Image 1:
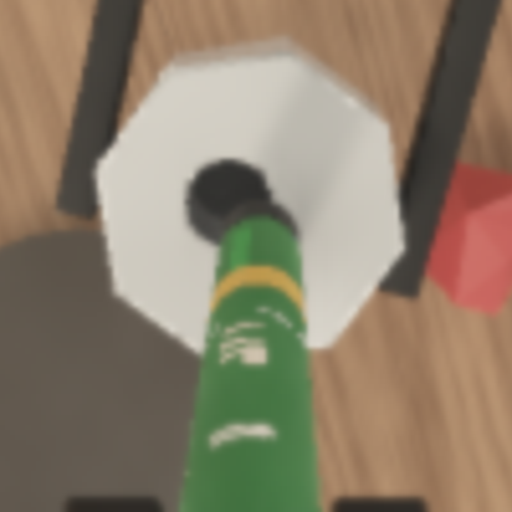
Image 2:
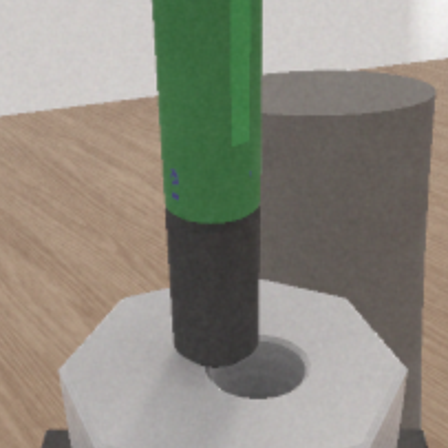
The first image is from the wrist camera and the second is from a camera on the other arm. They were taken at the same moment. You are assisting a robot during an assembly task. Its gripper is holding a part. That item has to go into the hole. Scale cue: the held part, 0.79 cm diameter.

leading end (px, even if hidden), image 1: [260, 237]
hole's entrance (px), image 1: [229, 204]
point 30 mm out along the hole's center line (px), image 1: [223, 247]
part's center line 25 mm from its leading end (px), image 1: [258, 276]
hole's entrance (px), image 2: [257, 365]
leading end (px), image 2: [216, 348]
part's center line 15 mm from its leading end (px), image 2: [212, 196]
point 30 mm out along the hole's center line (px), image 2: [261, 13]
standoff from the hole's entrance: 0.2 mm
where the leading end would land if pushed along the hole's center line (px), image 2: [216, 349]
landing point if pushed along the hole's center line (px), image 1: [260, 237]

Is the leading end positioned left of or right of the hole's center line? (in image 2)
left

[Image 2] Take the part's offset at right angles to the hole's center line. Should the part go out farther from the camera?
No

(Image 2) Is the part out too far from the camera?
Yes

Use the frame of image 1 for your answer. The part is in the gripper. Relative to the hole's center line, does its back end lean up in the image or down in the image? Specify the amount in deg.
0 degrees

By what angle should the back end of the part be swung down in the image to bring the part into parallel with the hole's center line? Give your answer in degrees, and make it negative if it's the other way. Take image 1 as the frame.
0
